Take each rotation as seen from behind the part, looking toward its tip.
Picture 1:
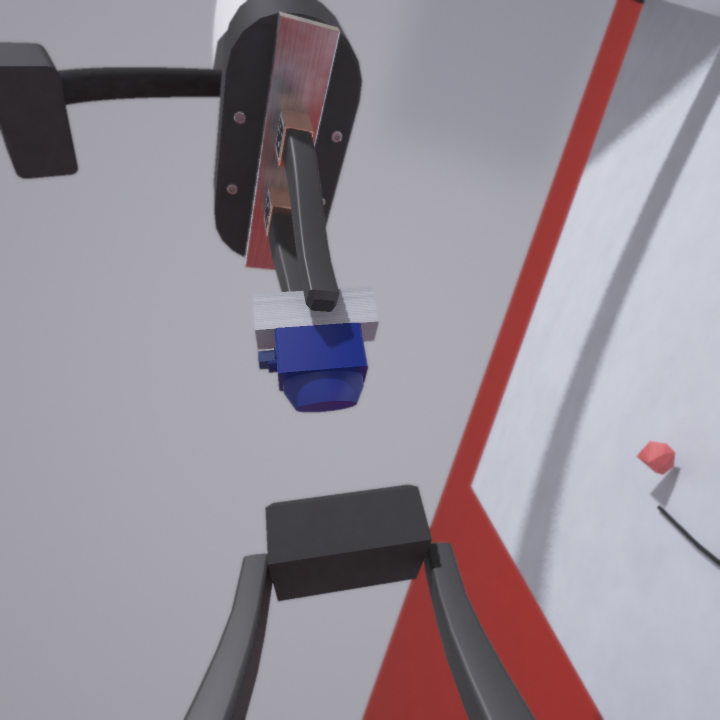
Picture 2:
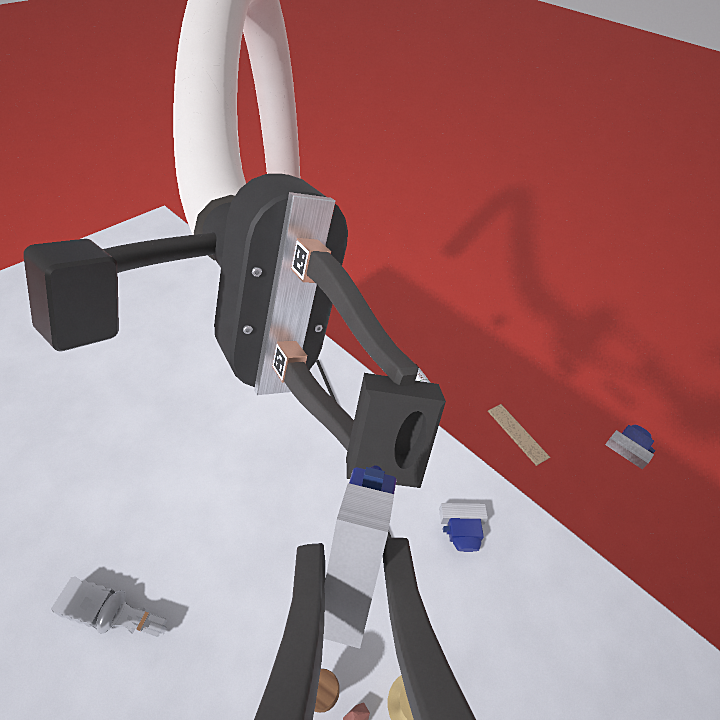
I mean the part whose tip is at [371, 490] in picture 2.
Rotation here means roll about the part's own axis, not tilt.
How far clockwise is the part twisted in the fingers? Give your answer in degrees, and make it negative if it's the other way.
13
